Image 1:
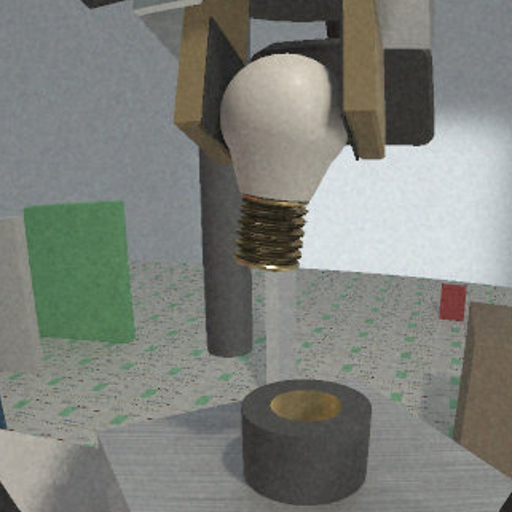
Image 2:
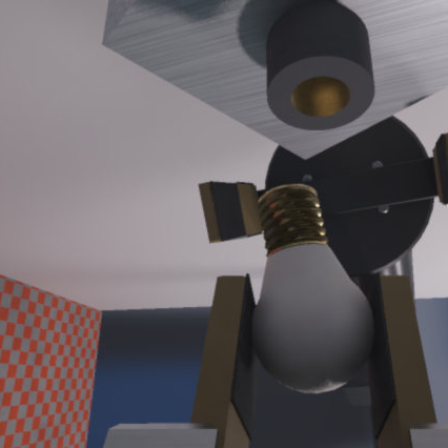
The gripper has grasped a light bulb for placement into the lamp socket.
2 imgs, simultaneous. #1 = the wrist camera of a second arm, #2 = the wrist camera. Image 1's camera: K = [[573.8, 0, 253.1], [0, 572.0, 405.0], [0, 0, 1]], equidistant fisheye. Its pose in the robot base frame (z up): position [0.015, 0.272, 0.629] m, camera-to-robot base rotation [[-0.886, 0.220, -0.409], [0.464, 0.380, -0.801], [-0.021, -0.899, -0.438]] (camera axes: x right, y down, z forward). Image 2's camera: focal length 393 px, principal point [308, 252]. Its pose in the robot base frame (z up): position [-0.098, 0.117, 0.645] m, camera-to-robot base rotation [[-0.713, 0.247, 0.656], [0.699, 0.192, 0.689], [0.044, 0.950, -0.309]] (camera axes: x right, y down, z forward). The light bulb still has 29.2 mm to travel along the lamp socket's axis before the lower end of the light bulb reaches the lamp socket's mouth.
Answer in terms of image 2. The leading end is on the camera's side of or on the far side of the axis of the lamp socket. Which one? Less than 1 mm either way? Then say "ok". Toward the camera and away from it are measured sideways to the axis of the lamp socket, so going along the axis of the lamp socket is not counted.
camera's side
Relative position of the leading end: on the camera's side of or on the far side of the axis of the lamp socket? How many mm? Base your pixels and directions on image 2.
3 mm to the camera's side
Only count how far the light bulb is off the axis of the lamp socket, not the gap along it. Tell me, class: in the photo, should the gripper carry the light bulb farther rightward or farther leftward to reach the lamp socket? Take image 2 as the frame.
It should carry it farther rightward.
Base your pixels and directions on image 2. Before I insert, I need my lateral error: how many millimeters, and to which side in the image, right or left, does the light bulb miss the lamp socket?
9 mm, left
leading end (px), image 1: [266, 262]
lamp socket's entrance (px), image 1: [306, 405]
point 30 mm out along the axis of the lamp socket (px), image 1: [308, 264]
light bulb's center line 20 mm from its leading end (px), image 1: [279, 164]
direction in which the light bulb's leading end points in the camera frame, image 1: [-0.12, 0.87, 0.47]
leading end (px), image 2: [287, 198]
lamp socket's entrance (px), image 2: [320, 98]
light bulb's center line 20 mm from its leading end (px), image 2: [304, 283]
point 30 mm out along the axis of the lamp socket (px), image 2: [327, 205]
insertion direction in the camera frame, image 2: [-0.04, -0.95, 0.31]
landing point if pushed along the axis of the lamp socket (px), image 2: [284, 91]
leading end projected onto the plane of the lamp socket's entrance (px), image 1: [267, 394]
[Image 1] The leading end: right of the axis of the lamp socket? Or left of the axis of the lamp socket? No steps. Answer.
left
